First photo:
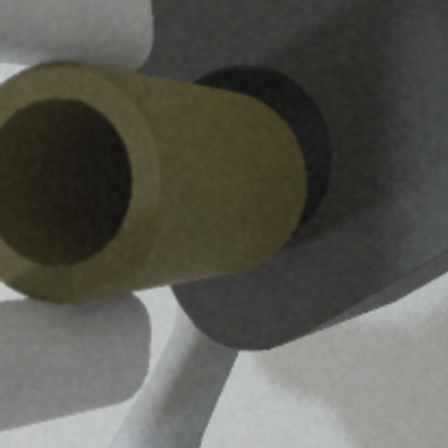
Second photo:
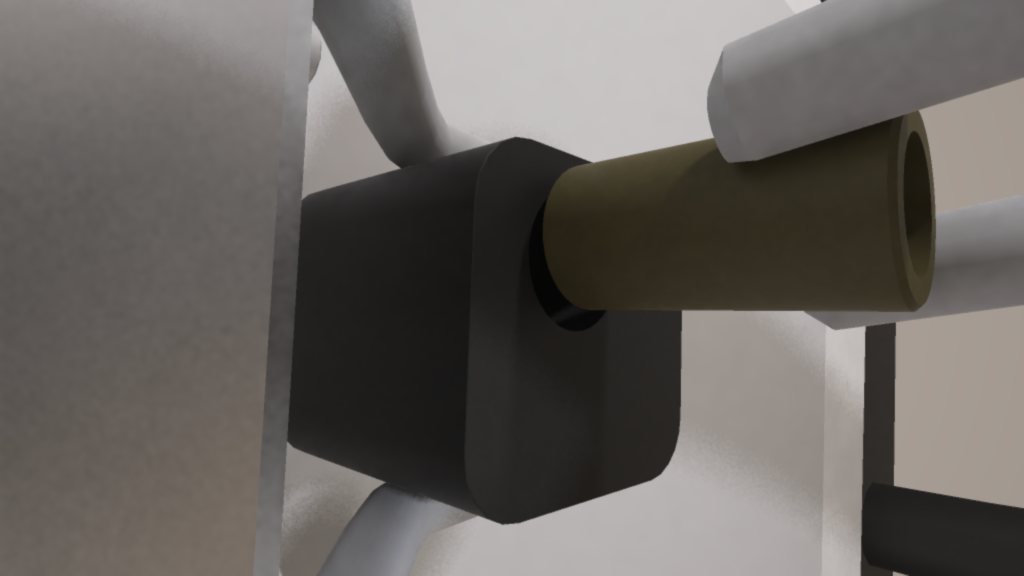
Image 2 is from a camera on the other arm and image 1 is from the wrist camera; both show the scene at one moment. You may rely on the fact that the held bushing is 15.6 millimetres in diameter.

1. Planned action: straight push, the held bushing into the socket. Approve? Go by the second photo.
Not yet. Move the held bushing 2.2 mm toward the bottom of the picture and 0.9 mm away from the viewer. Then push it straight in.
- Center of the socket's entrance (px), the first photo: (242, 157)
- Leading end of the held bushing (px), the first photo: (219, 182)
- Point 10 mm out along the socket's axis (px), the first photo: (199, 155)
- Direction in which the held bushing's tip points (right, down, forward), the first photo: [0.39, 0.05, 0.92]
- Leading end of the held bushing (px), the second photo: (590, 237)
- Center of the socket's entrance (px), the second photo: (577, 259)
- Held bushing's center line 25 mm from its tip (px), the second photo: (847, 212)
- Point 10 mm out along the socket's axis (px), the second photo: (656, 253)
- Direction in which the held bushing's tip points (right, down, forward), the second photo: [-0.73, 0.02, 0.69]
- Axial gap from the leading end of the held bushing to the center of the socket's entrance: 2.7 mm
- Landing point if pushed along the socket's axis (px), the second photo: (570, 239)
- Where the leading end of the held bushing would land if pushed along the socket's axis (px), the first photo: (230, 182)
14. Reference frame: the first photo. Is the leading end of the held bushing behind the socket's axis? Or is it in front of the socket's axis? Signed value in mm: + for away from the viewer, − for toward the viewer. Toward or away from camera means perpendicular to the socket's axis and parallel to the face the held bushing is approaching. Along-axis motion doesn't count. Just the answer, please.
1.0
